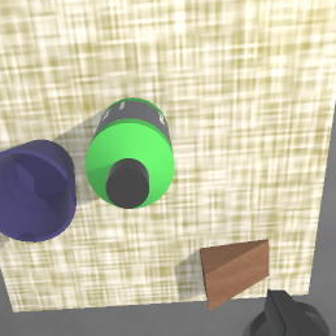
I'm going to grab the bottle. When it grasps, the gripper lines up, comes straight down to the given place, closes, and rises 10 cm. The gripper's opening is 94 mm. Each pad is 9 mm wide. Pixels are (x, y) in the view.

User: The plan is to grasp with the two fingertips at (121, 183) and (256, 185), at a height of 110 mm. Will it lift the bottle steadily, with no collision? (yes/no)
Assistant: no
